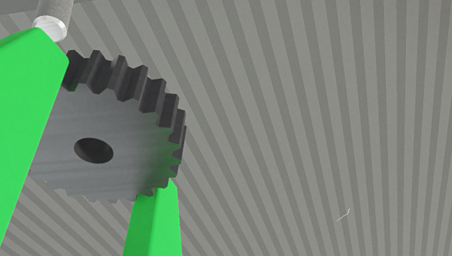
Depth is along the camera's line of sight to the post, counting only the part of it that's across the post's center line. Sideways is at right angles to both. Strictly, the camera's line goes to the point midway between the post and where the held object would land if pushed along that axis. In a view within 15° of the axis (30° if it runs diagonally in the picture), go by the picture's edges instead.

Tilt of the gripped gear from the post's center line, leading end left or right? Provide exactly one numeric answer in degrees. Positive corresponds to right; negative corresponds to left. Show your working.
Leading end at [105, 116]
10 mm back along its center line: [90, 159]
If it were straight, that would be at [101, 161]
The difference has a component of 10.5 px left
At about 6.83 px/mm, that's 10.5 / 6.83 = 1.5 mm
Its tail end leans asin(1.5 / 10) = 9° that way, so its leading end points right
Answer: 9

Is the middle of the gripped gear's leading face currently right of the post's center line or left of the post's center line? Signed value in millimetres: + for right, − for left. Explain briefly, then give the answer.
Leading end at [105, 116], post at [49, 31]
Gap along the axis ≈ 16.4 mm
Pushed straight on, it lands at [111, 58]
Its miss has a component of 65.8 px right
Scale that way ≈ 5.88 px/mm
Offset = 65.8 / 5.88 = 11.2 mm
Answer: 11.2

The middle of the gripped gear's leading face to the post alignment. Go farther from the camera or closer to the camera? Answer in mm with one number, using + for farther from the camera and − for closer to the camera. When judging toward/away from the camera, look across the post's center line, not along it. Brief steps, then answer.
Leading end at [105, 116], post at [49, 31]
Gap along the axis ≈ 16.4 mm
Pushed straight on, it lands at [111, 58]
Its miss has a component of 13.1 px farther from the camera
Scale that way ≈ 4.3 px/mm
Offset = 13.1 / 4.3 = 3.0 mm
Answer: -3.0

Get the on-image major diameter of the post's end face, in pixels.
29 px

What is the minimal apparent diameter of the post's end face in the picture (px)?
20 px

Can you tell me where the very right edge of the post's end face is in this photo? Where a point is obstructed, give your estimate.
[63, 34]

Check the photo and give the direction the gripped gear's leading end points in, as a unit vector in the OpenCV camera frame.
[-0.04, -0.71, 0.70]

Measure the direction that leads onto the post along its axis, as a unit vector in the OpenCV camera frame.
[-0.18, -0.73, 0.66]

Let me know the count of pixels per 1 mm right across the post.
6.3

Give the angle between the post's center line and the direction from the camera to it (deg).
36°
